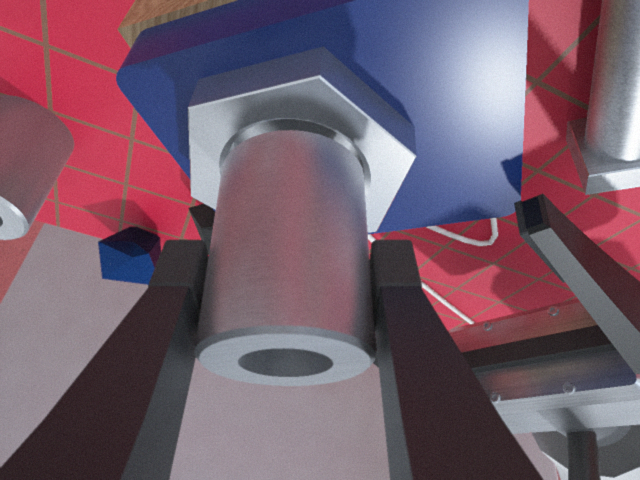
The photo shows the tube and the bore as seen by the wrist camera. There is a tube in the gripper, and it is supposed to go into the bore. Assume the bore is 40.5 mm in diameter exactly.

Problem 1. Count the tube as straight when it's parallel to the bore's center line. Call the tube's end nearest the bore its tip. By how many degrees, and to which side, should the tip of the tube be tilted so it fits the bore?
5° to the right
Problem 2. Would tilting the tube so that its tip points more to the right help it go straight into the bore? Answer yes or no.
yes
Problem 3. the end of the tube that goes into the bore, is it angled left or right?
left
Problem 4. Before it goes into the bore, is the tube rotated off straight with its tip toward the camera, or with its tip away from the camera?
It's rotated with its tip toward the camera.
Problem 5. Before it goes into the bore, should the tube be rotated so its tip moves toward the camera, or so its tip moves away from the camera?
It should be rotated so its tip moves away from the camera.
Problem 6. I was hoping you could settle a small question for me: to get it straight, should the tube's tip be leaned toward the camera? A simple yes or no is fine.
No
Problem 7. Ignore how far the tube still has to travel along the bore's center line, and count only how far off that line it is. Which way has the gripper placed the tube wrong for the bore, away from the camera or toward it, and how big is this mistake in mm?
Toward the camera, 4.7 mm.
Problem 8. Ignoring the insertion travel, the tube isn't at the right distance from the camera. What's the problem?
It's too close to the camera.
